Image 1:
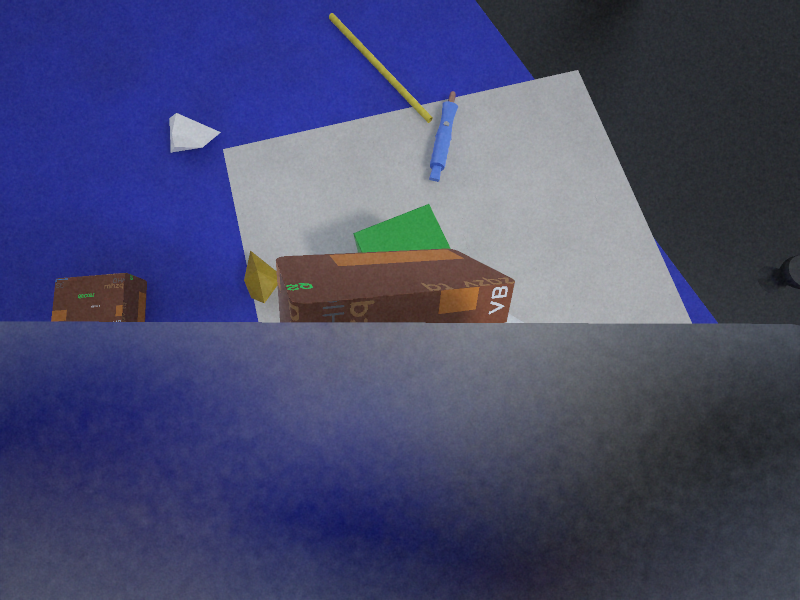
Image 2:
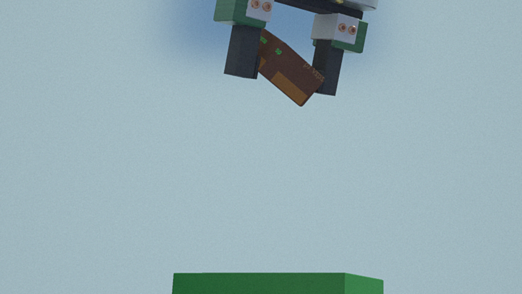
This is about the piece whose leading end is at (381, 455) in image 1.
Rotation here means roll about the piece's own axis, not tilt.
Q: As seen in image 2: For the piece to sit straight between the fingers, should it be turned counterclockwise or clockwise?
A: counterclockwise
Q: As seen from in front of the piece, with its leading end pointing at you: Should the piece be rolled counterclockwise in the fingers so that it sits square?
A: yes
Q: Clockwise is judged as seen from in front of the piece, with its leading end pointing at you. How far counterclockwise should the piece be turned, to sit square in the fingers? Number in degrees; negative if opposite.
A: 24
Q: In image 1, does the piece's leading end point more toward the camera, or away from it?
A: away
